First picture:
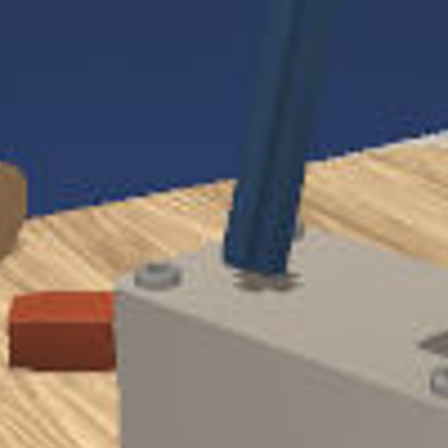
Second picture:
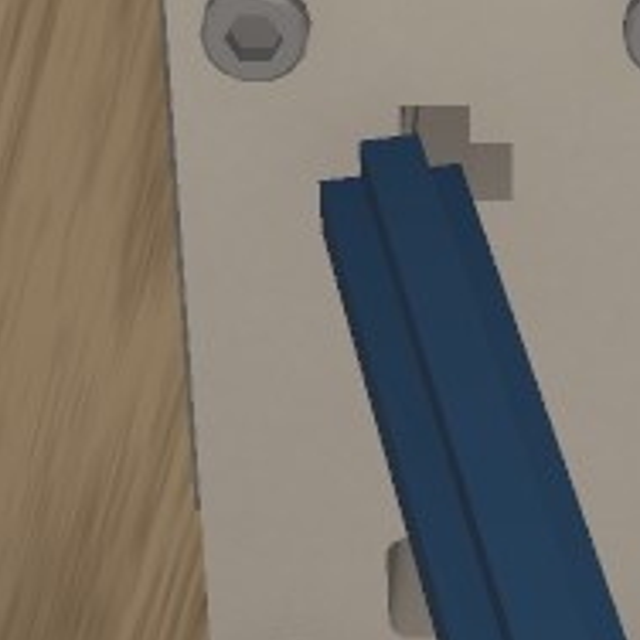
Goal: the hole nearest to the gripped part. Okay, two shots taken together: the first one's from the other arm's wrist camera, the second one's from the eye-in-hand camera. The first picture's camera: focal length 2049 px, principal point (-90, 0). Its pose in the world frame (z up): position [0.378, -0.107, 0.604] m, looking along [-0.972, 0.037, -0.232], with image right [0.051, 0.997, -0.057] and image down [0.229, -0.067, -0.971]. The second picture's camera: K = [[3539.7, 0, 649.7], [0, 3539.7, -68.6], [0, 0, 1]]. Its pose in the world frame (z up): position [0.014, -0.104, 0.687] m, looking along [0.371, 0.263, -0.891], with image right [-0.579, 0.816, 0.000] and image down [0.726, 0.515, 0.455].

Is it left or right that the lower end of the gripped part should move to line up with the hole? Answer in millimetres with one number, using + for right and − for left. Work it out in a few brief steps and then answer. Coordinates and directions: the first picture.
Leading end at (252, 267), hole at (267, 280)
Gap along the axis ≈ 2.7 mm
Pushed straight in, it lands at (252, 285)
Its miss has a component of 14.2 px left
Scale that way ≈ 7.36 px/mm
Offset = 14.2 / 7.36 = 1.9 mm
=> 1.9
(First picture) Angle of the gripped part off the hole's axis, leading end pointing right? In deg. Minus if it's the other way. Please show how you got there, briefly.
Leading end at (252, 267)
30 mm back along its center line: (294, 54)
If it were straight, that would be at (248, 56)
The difference has a component of 46.5 px right
At about 7.55 px/mm, that's 46.5 / 7.55 = 6.2 mm
Its tail end leans asin(6.2 / 30) = 12° that way, so its leading end points left
=> -12
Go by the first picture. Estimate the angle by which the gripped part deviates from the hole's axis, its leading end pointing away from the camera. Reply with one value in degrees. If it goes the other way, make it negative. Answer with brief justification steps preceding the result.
If it were straight, the gripped part would be seen about 69° from end-on
It's seen about 77° from end-on
Its tail end leans 77 - 69 = 8° farther from the camera, so its leading end points closer to the camera
=> -8
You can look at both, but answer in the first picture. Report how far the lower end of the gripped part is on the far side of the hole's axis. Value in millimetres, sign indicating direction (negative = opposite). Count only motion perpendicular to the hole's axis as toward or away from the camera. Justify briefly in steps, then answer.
The first picture: leading end at (252, 267), hole at (267, 280)
The second picture: leading end at (389, 192), hole at (436, 172)
Let g be the gap along the axis, d the offset away from the first picture's camera, and s the offset to the right in the first picture
s ≈ -1.9 mm
In the first picture it looks 1.8 mm out along the axis: 0.93 g + 0.37 d = 1.8
In the second picture it looks 1.6 mm out along the axis: 0.52 g - 0.65 d + 0.56 s = 1.6
Solving: g = 2.7 mm, d = -1.9 mm
=> -1.9
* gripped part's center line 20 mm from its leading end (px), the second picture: (451, 389)
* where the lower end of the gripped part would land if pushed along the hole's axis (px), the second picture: (392, 170)
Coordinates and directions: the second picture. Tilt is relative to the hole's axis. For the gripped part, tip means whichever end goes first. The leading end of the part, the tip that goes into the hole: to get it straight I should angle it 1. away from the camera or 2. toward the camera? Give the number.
1
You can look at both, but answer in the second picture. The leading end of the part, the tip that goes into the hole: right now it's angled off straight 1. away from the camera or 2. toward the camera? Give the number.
2
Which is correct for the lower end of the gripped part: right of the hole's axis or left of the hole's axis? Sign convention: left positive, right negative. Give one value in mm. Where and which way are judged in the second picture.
2.7
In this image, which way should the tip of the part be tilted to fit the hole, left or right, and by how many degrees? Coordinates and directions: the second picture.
Right, 14 degrees
